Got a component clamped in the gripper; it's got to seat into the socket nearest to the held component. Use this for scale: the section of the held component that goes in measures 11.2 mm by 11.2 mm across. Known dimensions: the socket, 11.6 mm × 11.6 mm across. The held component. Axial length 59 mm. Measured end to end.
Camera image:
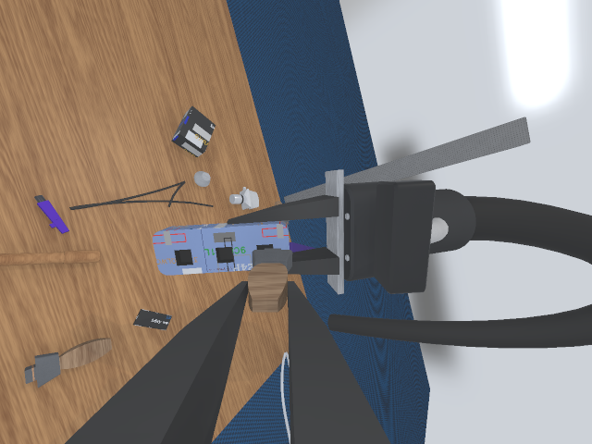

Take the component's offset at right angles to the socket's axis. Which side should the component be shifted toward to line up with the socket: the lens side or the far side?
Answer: the far side
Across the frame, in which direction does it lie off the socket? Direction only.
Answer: right
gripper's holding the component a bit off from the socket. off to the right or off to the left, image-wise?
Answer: to the right
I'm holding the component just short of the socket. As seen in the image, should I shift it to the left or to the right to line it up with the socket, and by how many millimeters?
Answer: To the left, 5.7 mm
